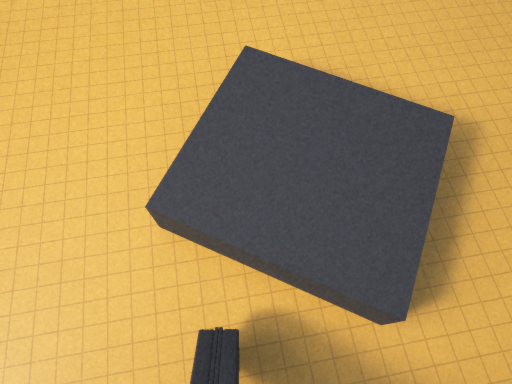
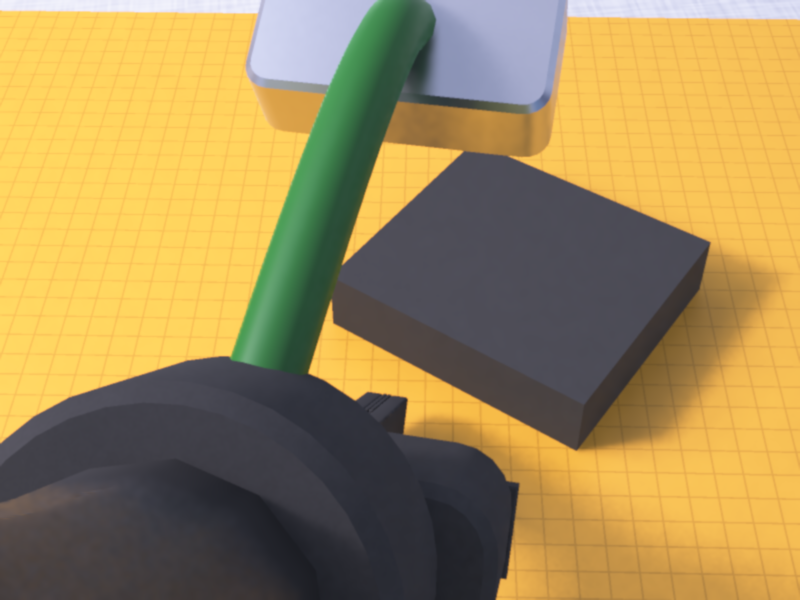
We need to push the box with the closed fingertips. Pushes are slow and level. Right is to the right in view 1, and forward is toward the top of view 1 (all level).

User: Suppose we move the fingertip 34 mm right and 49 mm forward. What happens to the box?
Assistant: It slides, and turns counterclockwise by about 10° (seen from above).

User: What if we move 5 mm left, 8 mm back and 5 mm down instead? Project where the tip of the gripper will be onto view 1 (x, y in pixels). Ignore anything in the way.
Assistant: (206, 367)

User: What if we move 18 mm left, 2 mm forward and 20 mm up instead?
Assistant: (154, 334)

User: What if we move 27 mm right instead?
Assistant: (294, 344)

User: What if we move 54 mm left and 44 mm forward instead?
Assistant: (89, 225)
